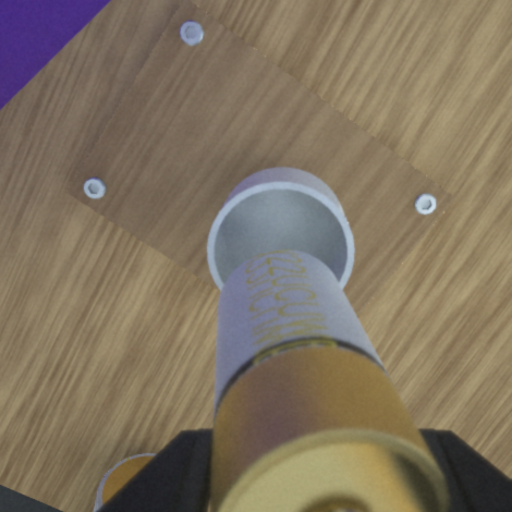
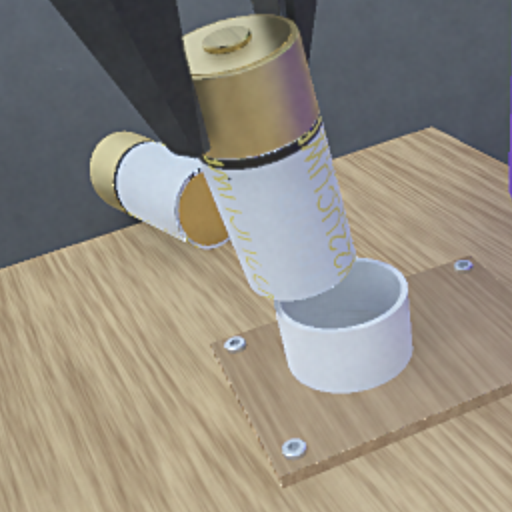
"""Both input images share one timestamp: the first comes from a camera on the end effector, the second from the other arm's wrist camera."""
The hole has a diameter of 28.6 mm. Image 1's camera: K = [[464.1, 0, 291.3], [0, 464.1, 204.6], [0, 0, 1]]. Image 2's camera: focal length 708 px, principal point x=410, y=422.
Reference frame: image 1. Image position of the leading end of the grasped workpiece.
x=280, y=307
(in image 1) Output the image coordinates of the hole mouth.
x=280, y=254
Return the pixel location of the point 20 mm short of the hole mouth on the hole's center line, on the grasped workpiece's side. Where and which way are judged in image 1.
x=278, y=295
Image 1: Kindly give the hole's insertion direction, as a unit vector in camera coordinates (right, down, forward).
[0.00, -0.25, 0.97]
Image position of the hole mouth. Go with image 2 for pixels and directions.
x=340, y=292
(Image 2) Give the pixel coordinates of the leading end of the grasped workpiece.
x=301, y=265
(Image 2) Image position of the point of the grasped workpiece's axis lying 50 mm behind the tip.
x=228, y=43
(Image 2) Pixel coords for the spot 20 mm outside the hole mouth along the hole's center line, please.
x=327, y=213
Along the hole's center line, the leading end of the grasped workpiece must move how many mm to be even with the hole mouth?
5 mm
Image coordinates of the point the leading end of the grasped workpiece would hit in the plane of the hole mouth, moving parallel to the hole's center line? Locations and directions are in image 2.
x=305, y=284
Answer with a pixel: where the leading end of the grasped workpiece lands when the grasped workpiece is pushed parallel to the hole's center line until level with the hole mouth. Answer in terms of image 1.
x=281, y=296
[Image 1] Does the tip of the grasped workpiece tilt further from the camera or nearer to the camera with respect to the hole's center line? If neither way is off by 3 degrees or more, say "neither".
neither
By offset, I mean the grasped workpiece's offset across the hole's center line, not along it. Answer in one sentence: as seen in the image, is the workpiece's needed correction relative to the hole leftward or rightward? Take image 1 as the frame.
Its needed correction is leftward.
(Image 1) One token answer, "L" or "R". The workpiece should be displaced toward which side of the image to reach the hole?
L
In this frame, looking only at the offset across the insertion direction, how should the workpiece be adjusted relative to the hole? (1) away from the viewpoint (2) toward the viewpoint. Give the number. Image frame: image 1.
2
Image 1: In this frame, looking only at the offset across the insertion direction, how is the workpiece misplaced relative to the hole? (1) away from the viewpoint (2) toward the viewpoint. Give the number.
1
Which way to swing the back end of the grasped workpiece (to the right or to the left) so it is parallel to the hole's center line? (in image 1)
Left
